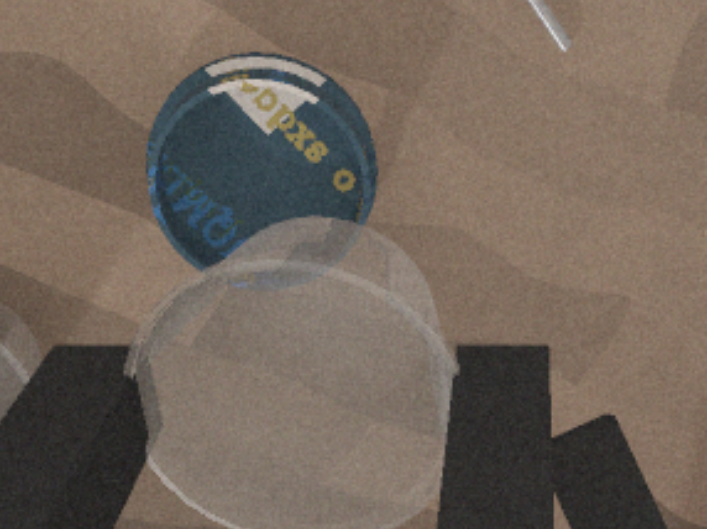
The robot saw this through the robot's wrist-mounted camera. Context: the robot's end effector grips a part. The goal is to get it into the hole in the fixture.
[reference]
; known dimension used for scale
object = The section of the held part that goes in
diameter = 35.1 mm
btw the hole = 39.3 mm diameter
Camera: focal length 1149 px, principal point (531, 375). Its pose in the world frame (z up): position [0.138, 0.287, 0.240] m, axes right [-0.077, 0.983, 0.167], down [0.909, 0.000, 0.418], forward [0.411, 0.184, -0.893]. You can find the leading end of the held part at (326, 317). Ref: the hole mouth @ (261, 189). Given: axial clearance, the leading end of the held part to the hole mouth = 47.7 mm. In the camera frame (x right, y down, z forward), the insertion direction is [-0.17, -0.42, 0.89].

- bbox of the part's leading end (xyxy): [217, 216, 435, 407]
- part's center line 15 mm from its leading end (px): (311, 365)
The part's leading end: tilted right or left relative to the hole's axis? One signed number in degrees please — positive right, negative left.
8
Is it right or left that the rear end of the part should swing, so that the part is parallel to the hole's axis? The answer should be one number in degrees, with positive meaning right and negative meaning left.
8
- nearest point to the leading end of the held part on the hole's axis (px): (248, 272)
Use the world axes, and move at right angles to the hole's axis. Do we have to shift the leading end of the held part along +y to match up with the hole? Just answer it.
no
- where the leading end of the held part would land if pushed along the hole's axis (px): (325, 227)
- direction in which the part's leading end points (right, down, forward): [0.00, -0.53, 0.85]
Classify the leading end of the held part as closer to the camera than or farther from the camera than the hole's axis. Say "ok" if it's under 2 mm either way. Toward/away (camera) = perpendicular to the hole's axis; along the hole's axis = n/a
farther
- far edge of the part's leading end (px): (321, 407)
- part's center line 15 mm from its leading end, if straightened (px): (327, 354)
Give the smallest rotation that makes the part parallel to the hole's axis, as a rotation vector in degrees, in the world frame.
[-9, -7, 0]
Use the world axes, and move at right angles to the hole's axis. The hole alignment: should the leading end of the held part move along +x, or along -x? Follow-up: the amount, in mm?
7.4 mm -x
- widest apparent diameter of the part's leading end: 221 px
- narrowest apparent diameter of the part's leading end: 187 px
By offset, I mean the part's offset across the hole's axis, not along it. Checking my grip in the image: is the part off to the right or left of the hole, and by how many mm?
Right, 12.6 mm
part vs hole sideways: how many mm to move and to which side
12.6 mm, left
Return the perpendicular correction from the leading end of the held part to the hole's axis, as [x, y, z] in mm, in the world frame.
[-7.4, -12.1, 0.0]
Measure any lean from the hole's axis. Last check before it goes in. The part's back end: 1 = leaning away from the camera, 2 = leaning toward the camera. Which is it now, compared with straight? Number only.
1
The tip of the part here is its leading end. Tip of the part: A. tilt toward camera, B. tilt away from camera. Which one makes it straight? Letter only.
B
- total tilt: 12°
